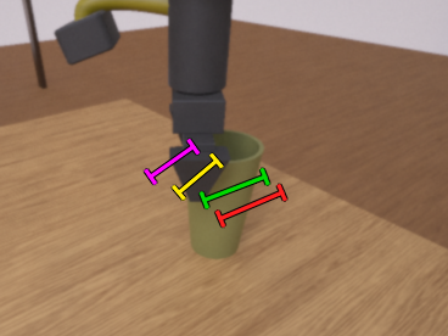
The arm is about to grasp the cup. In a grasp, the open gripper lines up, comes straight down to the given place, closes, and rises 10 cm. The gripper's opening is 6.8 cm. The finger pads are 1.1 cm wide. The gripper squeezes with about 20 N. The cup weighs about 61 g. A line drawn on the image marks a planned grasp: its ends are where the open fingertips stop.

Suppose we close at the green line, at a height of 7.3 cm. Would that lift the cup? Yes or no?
Yes
